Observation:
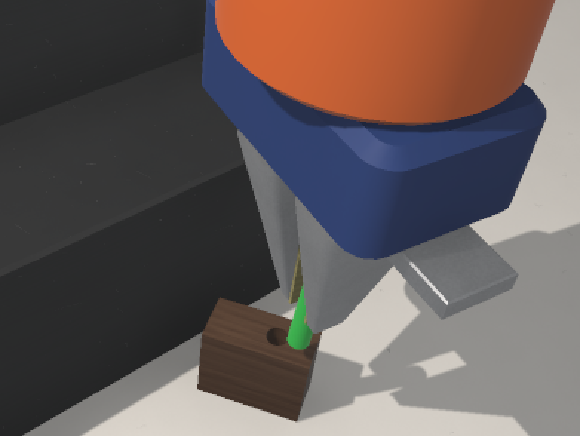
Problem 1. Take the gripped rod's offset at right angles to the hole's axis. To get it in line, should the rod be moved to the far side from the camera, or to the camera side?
To the far side from the camera, 7.9 mm.
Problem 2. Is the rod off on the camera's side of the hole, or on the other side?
the camera's side
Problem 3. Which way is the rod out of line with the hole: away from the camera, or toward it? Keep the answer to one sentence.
It is out of line toward the camera.
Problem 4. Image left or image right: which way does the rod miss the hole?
Image right
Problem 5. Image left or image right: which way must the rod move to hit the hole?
Image left
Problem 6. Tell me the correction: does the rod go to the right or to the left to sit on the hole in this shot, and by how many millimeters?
To the left, 7.1 millimeters
